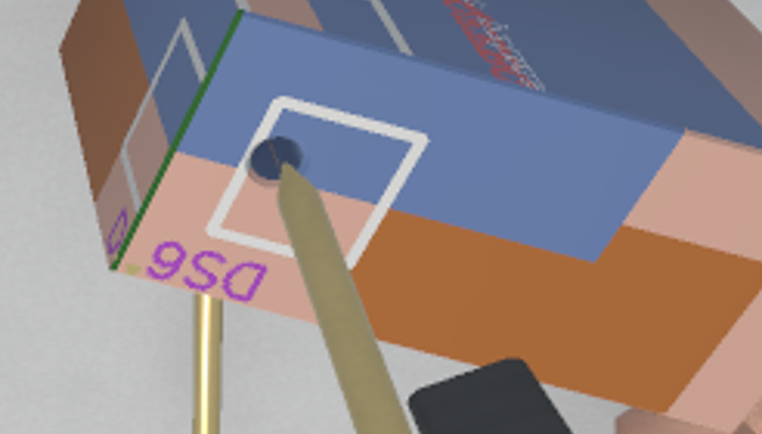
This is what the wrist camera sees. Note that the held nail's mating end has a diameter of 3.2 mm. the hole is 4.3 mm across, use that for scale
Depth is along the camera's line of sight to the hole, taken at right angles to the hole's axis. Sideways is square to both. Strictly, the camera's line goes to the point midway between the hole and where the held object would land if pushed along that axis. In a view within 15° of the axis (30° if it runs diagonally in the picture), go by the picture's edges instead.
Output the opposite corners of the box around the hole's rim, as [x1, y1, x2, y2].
[251, 140, 304, 182]

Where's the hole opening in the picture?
(277, 161)

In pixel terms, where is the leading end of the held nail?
(285, 164)

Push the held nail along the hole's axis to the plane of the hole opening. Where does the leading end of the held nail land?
(271, 130)

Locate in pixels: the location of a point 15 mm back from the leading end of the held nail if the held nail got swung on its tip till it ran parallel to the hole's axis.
(333, 277)

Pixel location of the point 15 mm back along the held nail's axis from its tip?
(327, 278)

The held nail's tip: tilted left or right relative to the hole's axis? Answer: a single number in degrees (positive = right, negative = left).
1.6

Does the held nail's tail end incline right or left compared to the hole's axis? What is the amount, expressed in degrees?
1.6° left

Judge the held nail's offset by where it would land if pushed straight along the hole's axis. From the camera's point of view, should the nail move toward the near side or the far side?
Toward the far side.

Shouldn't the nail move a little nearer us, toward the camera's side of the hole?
No

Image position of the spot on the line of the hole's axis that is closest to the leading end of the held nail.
(292, 196)
